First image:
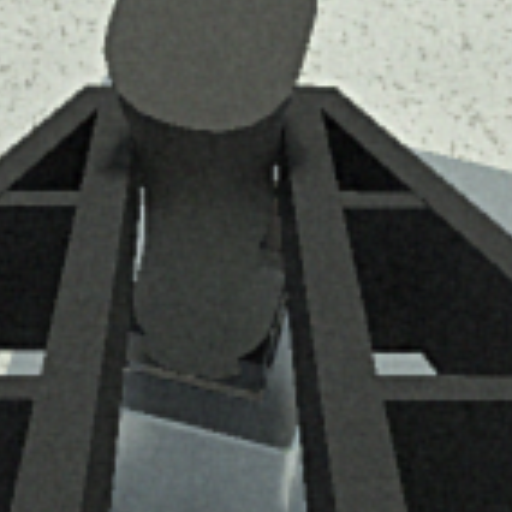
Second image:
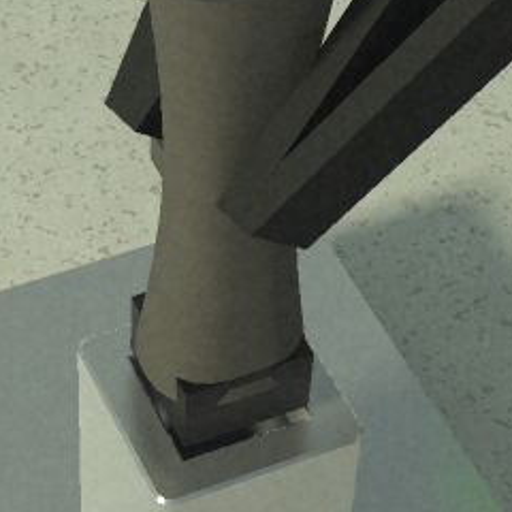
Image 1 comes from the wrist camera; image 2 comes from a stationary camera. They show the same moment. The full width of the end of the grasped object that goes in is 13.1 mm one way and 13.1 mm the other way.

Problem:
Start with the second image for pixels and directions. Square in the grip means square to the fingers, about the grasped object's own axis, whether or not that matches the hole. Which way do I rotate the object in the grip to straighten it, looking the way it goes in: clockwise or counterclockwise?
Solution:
counterclockwise
